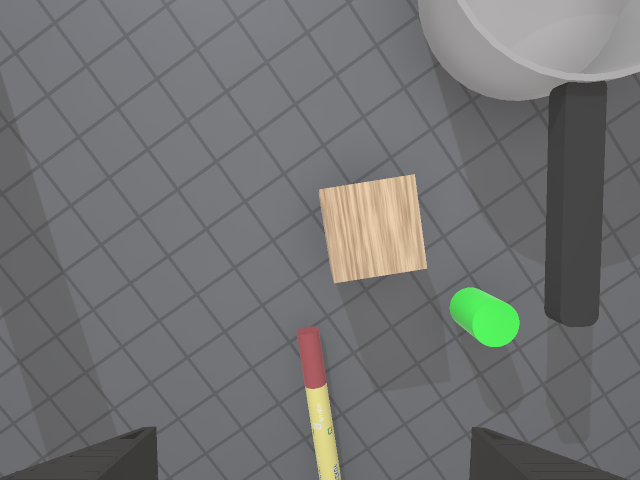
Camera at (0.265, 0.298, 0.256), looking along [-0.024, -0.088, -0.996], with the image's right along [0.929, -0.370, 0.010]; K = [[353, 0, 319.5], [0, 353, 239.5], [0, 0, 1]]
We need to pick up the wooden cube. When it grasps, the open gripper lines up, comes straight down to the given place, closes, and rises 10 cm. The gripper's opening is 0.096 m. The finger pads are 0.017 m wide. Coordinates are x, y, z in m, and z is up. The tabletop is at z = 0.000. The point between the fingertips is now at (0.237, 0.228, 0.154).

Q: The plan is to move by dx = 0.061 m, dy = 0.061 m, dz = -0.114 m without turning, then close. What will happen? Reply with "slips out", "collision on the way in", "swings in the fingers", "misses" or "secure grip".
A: secure grip

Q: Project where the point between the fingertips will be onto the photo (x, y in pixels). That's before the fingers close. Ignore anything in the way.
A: (371, 200)

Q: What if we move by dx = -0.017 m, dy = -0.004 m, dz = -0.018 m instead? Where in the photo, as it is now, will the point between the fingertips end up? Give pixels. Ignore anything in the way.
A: (274, 444)

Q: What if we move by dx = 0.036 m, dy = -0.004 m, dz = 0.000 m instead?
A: (427, 422)

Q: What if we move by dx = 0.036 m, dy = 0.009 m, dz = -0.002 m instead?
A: (411, 382)

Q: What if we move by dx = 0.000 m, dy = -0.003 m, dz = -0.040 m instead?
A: (317, 392)

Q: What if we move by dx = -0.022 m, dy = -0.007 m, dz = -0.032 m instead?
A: (270, 432)

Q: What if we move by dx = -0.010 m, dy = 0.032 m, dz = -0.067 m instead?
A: (271, 307)

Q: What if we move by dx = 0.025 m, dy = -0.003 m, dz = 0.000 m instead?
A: (395, 433)
